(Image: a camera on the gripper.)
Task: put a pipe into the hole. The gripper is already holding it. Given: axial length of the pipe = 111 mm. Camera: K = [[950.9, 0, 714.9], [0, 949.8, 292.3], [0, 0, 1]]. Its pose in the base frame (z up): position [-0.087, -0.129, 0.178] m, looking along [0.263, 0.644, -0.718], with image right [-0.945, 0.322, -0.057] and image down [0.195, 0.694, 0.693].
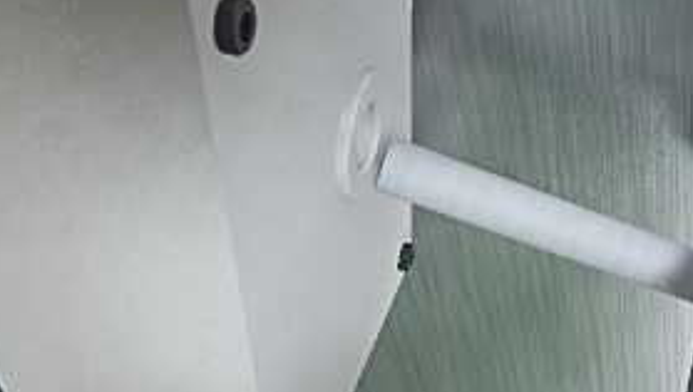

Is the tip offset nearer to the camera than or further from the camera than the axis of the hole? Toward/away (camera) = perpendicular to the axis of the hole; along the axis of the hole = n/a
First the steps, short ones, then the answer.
Tip at (386, 164), hole at (369, 136)
Gap along the axis ≈ 1.0 mm
Pushed straight in, it lands at (379, 162)
Its miss has a component of 14.7 px further from the camera
Scale that way ≈ 1.88 px/mm
Offset = 14.7 / 1.88 = 7.8 mm
Answer: further
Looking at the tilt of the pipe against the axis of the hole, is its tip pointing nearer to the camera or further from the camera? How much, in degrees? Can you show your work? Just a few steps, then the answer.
If it were straight, the pipe would be seen about 76° from end-on
It's seen about 84° from end-on
Its back end leans 84 - 76 = 8° further from the camera, so its tip points nearer to the camera
Answer: nearer, 8 degrees
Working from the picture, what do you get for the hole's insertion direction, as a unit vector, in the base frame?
[0.85, -0.53, 0.00]
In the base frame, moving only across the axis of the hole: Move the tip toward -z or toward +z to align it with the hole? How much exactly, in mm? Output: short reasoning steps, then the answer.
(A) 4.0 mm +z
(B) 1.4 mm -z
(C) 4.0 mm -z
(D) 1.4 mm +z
Move toward the bottom of the picture ≈ -3.2 mm, along [0.41, 0.66, 0.64]
Move further from the camera ≈ -7.8 mm, along [0.33, 0.54, -0.77]
z: -3.2 × 0.64 + -7.8 × -0.77 = 4.0 mm
Answer: A
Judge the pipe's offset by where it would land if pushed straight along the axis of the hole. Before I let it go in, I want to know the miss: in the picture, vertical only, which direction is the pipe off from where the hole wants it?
Down
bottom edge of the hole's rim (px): (363, 169)
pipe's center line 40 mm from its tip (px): (644, 258)
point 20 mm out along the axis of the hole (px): (516, 168)
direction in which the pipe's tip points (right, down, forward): [-0.91, -0.33, -0.25]
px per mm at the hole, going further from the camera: 2.0
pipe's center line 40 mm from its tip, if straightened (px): (658, 221)
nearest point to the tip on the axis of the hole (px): (376, 138)
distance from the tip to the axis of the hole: 8.4 mm
